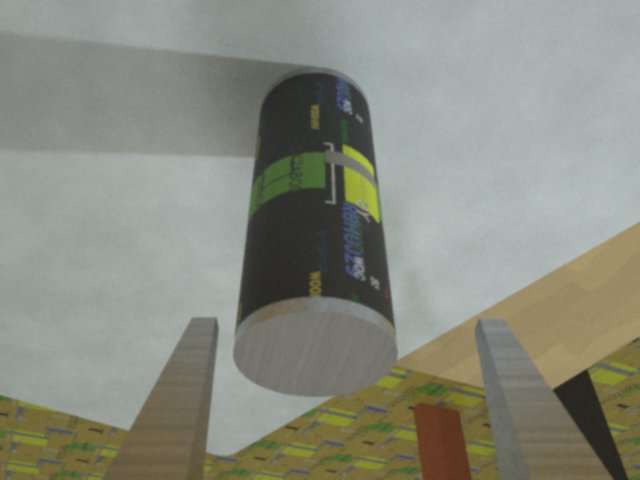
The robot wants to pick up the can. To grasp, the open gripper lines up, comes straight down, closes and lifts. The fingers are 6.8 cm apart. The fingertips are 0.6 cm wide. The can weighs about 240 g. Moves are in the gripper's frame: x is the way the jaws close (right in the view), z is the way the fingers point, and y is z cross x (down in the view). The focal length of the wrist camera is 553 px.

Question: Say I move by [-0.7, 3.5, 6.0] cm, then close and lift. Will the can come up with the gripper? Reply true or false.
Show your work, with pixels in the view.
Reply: Open fingertips: [227, 242] and [405, 243]
Their height above the table: 8.4 cm
Way in: clear.
The fingers overlap it by 5.0 cm from their tips.
Width at the pads: 5.2 cm
Once gripped, the pads press on it head-on.
Weight: about 240 g
Center of mass: [315, 212], 0.2 cm horizontally from the middle of where it's gripped
The pads can hold that.
Answer: true
